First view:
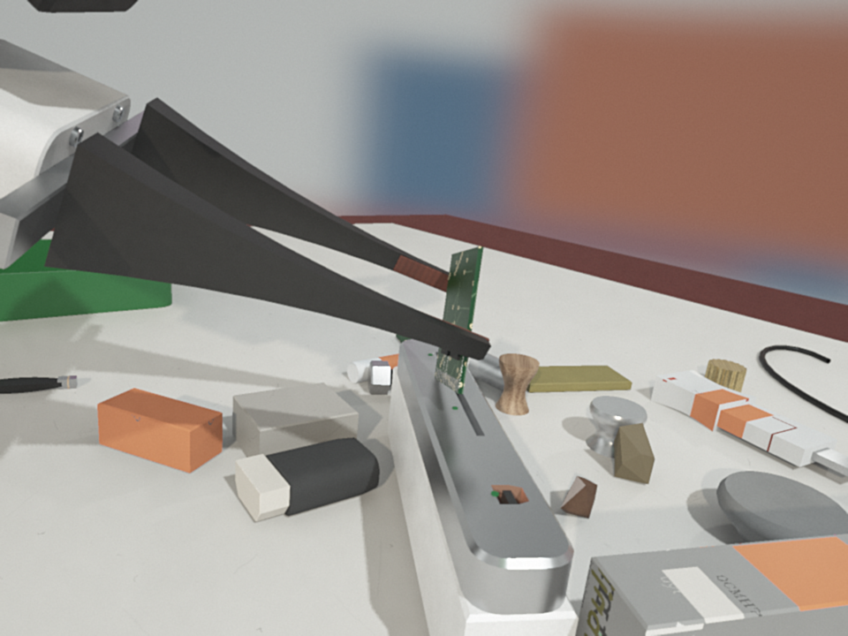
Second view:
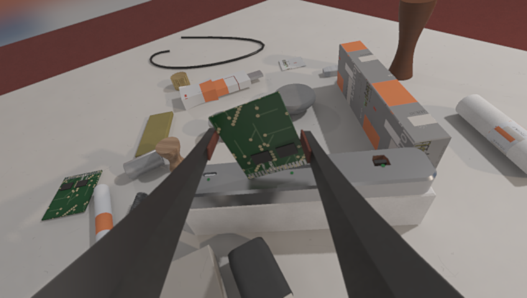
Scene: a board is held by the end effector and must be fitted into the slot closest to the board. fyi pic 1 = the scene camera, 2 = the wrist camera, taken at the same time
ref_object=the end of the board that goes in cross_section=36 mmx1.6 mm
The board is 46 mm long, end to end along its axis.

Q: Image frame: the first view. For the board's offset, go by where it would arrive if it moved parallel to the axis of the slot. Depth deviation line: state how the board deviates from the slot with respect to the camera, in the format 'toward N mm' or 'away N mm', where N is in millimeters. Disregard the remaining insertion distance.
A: away 5.7 mm
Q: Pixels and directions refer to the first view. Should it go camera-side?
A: Yes.
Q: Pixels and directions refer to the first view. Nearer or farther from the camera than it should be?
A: farther
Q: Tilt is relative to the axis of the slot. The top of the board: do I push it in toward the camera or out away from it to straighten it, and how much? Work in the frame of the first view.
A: In toward the camera, 16 degrees
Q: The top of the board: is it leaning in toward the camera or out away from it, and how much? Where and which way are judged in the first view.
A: Out away from the camera, 16 degrees
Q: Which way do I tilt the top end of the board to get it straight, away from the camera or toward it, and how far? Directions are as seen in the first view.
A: Toward the camera, 16 degrees
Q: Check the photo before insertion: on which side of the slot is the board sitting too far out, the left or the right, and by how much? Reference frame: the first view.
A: The left, 7.4 mm
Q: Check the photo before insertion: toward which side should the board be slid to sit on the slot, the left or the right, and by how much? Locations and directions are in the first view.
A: The right, 7.4 mm
